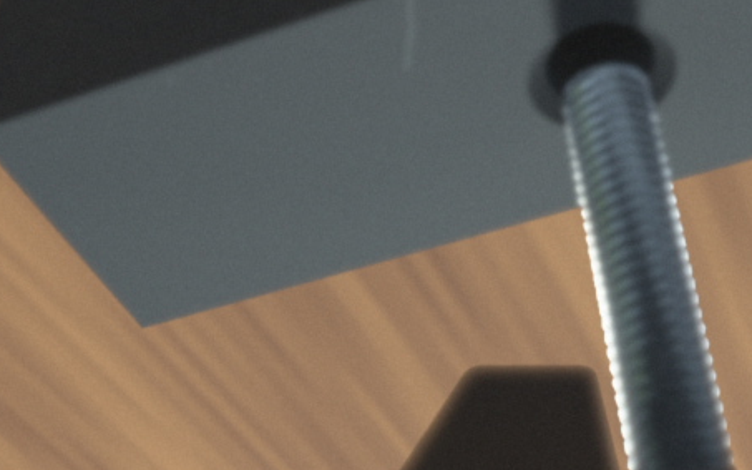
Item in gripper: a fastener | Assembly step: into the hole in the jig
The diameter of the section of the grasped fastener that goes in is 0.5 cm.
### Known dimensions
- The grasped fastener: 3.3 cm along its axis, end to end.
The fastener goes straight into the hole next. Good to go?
No. Swing the fastener's tail end 2° left, pivoting on its tip. Then push it straight in.
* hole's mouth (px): [601, 77]
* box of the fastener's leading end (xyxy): [563, 61, 647, 122]
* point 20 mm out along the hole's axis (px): [643, 353]
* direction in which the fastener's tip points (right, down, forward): [-0.04, -0.84, 0.54]
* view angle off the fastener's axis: 46°
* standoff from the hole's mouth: 1.4 mm
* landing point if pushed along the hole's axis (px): [602, 75]
